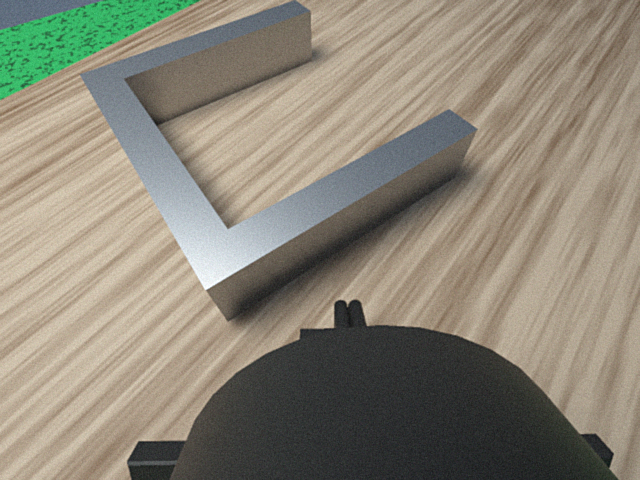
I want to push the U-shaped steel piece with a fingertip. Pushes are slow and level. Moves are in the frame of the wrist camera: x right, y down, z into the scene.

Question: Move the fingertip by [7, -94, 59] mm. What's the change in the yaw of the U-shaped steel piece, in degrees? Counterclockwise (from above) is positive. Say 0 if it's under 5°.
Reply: 25
